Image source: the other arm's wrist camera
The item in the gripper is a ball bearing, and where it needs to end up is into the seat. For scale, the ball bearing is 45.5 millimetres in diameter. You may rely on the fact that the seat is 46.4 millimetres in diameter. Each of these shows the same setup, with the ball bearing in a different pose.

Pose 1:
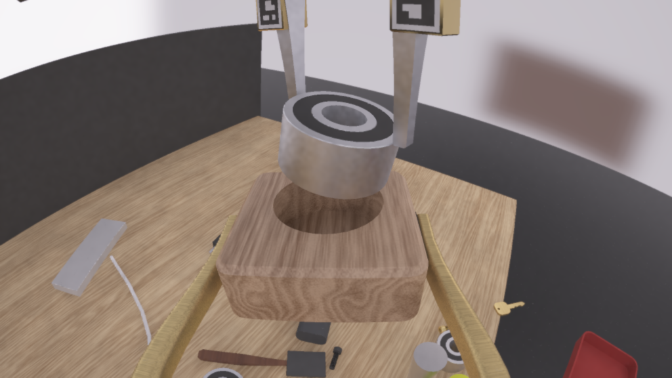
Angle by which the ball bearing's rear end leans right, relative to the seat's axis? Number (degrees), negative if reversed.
12
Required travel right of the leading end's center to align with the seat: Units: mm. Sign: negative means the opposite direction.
-3.2
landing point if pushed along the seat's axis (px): (335, 195)
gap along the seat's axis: 15.5 mm

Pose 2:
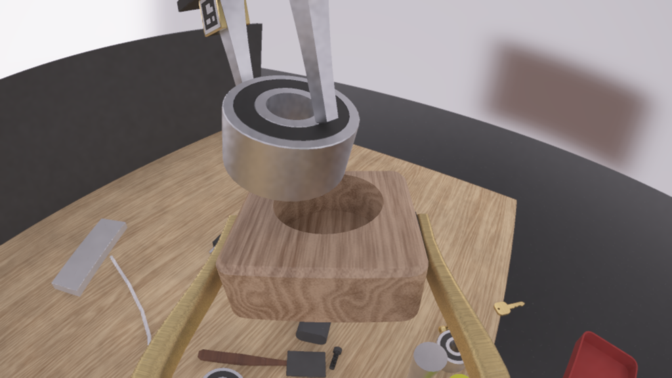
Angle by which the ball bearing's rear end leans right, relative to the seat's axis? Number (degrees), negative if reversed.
12
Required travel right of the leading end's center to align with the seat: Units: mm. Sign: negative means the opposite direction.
15.3
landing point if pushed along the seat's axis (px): (291, 210)
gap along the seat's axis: 24.4 mm

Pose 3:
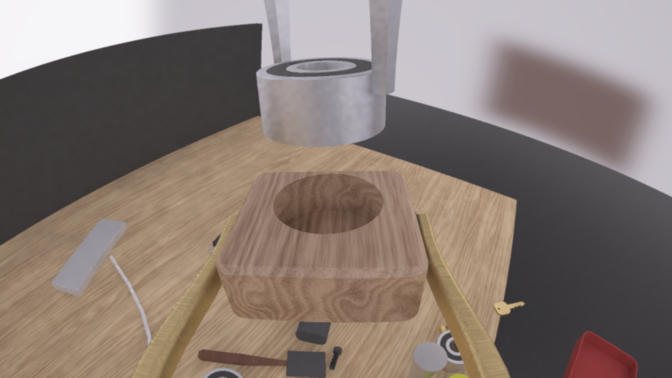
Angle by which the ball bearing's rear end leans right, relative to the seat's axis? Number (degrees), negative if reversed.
0
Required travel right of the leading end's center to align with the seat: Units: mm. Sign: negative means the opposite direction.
0.0
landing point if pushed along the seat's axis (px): (328, 199)
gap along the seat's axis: 33.9 mm

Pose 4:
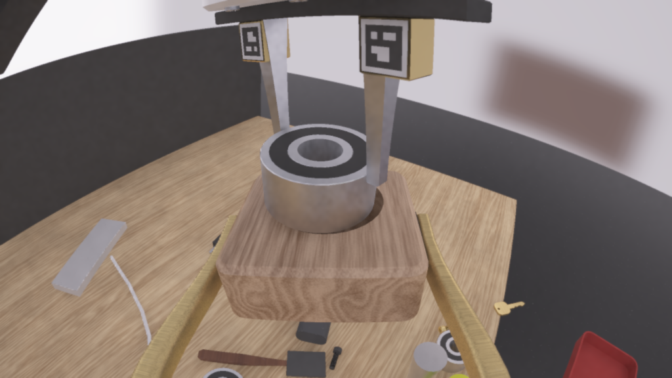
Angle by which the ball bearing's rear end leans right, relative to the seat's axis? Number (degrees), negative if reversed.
4
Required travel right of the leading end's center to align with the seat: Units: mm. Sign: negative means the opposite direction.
3.5
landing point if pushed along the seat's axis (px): (319, 201)
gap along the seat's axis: 3.0 mm

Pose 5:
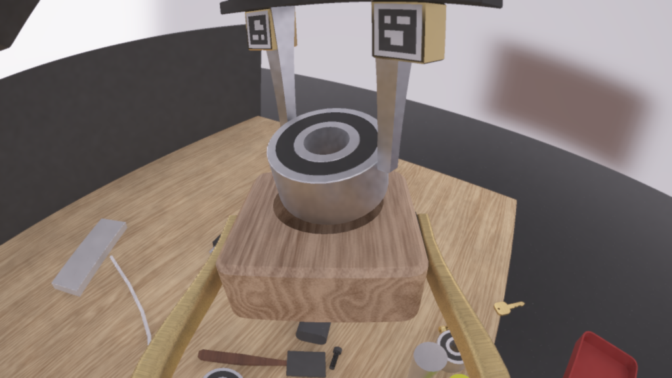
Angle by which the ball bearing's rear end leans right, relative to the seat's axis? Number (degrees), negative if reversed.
-5
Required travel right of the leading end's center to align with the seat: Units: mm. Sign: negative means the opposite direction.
-2.4
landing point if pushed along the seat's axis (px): (333, 196)
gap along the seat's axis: 7.4 mm

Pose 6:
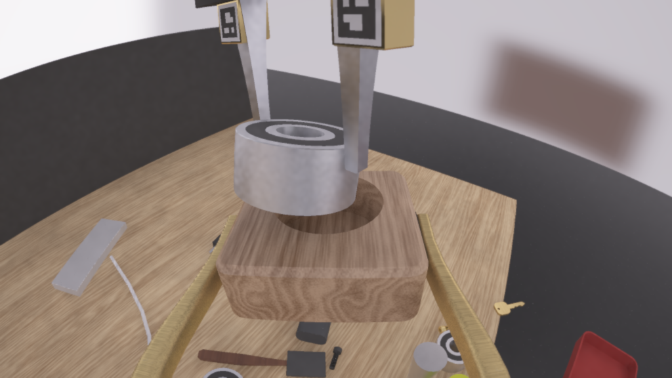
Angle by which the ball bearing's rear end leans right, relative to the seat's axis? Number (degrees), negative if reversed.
10
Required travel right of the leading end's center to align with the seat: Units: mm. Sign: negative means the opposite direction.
12.6
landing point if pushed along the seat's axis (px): (298, 216)
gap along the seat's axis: 12.9 mm

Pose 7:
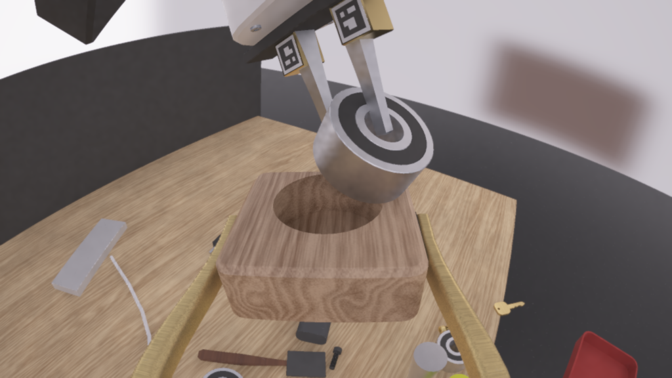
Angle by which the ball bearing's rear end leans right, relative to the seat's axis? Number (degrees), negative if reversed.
22
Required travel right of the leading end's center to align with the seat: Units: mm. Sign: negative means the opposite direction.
-15.3
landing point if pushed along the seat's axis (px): (362, 183)
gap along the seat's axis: 12.2 mm

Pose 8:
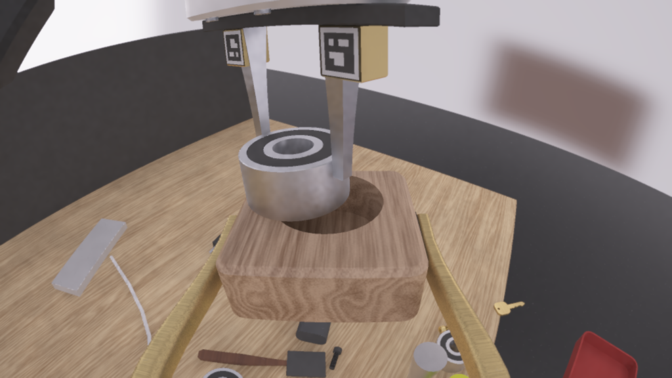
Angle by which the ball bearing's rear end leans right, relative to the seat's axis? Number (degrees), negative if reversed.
0
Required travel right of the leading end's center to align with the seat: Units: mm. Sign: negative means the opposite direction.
12.5
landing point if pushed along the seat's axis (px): (298, 191)
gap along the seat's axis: 0.4 mm
